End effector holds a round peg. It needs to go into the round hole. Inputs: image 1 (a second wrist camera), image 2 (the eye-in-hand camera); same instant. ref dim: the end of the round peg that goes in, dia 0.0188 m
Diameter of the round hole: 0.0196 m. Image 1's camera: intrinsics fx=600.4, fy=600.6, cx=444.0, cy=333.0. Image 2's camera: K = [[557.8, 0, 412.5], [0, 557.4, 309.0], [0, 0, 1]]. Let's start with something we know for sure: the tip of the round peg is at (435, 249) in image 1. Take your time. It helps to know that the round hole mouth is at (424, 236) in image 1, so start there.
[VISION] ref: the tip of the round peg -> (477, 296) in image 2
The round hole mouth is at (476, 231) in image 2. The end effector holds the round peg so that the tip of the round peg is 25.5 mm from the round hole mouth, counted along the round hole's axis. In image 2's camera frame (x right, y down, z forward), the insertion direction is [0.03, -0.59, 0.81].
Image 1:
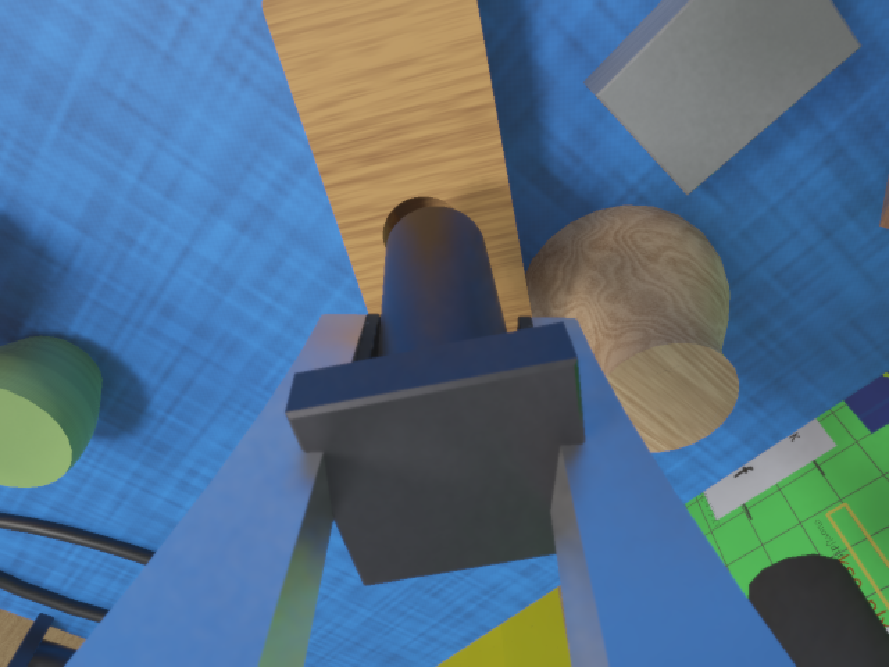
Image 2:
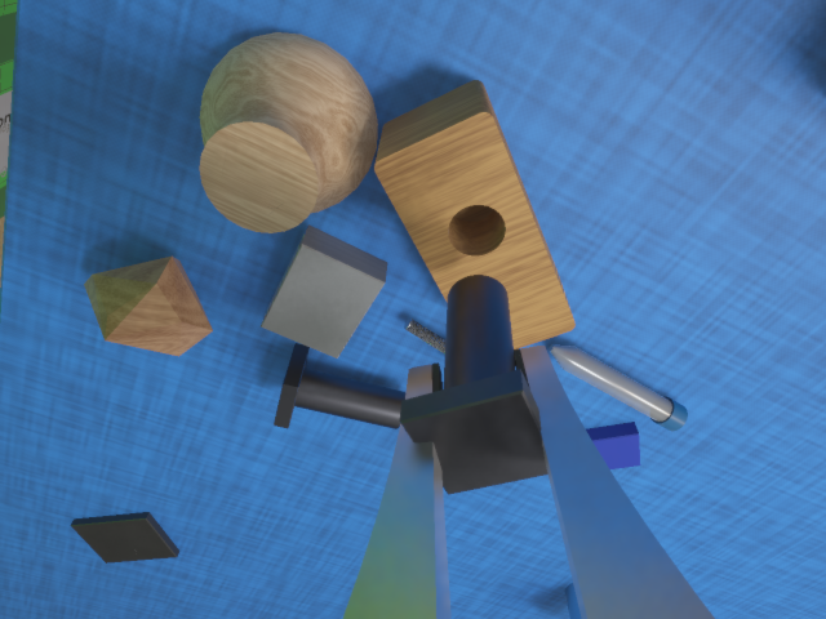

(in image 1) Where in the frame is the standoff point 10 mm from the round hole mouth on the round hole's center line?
(423, 255)
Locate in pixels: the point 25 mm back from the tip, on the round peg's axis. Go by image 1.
(441, 318)
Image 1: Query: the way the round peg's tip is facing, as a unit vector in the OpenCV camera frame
[-0.05, -0.55, 0.83]
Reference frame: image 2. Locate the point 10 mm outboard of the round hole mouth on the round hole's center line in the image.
(478, 245)
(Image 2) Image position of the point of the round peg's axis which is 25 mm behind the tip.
(479, 348)
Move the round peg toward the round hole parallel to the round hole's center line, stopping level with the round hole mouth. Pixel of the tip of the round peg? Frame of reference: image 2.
(472, 254)
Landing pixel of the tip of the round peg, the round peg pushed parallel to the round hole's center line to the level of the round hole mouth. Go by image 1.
(436, 200)
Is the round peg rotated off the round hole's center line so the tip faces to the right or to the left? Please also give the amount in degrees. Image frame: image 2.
right, 3°
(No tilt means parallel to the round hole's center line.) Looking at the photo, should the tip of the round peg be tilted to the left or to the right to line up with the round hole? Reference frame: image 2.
To the left.
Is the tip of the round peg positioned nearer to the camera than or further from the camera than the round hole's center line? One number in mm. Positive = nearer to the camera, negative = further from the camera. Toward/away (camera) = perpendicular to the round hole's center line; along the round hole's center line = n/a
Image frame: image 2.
-9.0
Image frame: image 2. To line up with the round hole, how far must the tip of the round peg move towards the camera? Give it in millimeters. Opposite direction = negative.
9.0
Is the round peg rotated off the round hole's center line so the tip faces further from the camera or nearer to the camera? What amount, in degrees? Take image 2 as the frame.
0°
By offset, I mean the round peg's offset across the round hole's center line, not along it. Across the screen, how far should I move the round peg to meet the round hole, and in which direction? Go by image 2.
2.4 mm to the right
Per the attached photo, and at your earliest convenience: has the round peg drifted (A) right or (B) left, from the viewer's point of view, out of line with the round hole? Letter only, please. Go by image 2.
B
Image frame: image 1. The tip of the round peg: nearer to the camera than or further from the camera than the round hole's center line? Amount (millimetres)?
nearer, 9.0 mm
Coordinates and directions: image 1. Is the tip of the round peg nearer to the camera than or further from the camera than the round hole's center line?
nearer
